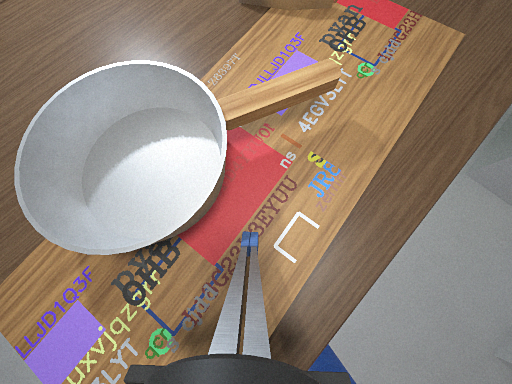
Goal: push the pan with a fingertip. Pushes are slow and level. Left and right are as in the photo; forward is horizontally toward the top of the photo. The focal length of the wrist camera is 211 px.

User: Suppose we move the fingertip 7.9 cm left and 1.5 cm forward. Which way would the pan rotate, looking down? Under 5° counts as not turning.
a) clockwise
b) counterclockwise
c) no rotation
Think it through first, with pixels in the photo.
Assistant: The push goes from (250, 237) to (159, 219).
In the photo, it goes mostly left.
The center of mass is at (151, 159).
The push's line passes below the center of mass.
Pushing left, below the center of mass, turns it clockwise.
Answer: a

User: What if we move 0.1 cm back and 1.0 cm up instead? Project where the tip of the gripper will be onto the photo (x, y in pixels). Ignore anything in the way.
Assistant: (249, 237)

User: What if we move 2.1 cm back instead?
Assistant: (250, 263)

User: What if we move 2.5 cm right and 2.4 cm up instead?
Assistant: (283, 234)
